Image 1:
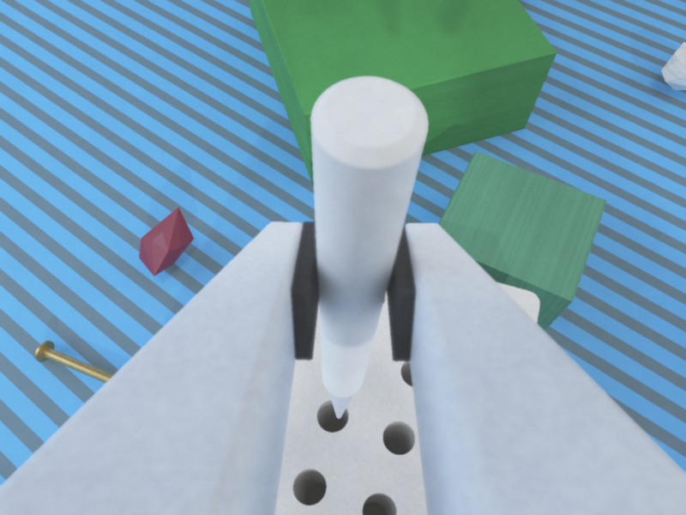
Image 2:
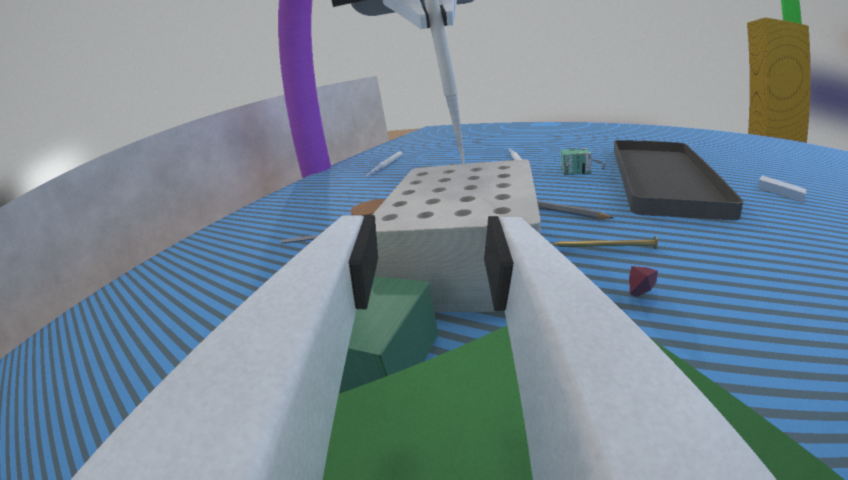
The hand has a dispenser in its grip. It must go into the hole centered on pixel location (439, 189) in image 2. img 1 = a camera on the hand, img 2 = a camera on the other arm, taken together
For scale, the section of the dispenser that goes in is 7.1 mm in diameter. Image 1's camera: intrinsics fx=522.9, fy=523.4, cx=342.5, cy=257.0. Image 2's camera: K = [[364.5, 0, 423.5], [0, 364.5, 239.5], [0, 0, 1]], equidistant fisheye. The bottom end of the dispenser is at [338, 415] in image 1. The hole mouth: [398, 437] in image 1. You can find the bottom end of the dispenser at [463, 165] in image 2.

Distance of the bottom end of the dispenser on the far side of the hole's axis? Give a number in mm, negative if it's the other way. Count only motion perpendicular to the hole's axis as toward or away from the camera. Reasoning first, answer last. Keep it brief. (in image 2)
Lower end at [463, 165], hole at [439, 189]
Gap along the axis ≈ 14.6 mm
Pushed straight in, it lands at [466, 186]
Its miss has a component of 0.7 px towards the camera
Scale that way ≈ 0.47 px/mm
Offset = 0.7 / 0.47 = 1.5 mm
Final answer: -1.5

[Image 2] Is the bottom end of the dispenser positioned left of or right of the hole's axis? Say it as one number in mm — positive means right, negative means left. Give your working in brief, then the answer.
Lower end at [463, 165], hole at [439, 189]
Gap along the axis ≈ 14.6 mm
Pushed straight in, it lands at [466, 186]
Its miss has a component of 27.7 px right
Scale that way ≈ 1.53 px/mm
Offset = 27.7 / 1.53 = 18.1 mm
Final answer: 18.1

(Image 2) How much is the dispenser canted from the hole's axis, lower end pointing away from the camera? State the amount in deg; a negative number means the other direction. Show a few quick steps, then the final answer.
If it were straight, the dispenser would be seen about 75° from end-on
It's seen about 77° from end-on
Its top leans 77 - 75 = 2° away from the camera, so its lower end points towards the camera
Final answer: -2

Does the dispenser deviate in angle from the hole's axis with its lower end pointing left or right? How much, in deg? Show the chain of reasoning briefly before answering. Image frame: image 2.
Lower end at [463, 165]
50 mm back along its center line: [449, 88]
If it were straight, that would be at [453, 87]
The difference has a component of 3.4 px left
At about 1.64 px/mm, that's 3.4 / 1.64 = 2.1 mm
Its top leans asin(2.1 / 50) = 2° that way, so its lower end points right
Final answer: 2° right
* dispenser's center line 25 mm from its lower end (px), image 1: [340, 397]
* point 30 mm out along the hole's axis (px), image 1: [408, 418]
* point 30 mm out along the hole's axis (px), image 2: [432, 145]
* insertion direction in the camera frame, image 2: [0.16, 0.89, 0.43]
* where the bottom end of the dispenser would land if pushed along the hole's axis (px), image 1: [339, 425]
